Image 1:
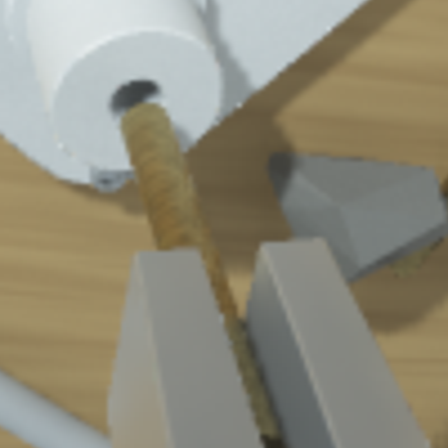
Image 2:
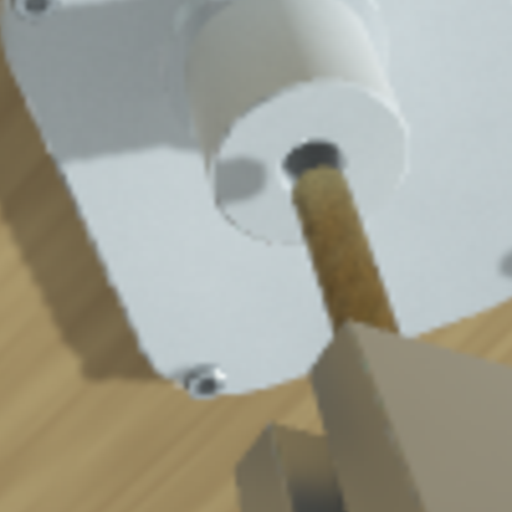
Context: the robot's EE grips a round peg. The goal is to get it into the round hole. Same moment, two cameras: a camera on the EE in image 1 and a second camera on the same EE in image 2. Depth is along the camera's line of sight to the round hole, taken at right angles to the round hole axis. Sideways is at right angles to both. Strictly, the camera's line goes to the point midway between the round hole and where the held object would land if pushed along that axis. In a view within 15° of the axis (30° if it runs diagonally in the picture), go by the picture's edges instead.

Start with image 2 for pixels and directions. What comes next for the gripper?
It's lined up and straight, so push it straight in.
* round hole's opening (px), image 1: x=137, y=103
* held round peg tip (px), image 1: x=144, y=122
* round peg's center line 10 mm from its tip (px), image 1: x=164, y=182
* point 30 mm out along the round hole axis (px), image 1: x=199, y=292
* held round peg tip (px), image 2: x=319, y=190
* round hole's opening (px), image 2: x=311, y=167
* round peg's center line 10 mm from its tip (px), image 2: x=342, y=258
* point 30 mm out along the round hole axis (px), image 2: x=382, y=384
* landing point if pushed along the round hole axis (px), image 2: x=312, y=167
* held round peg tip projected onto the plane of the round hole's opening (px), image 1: x=137, y=103
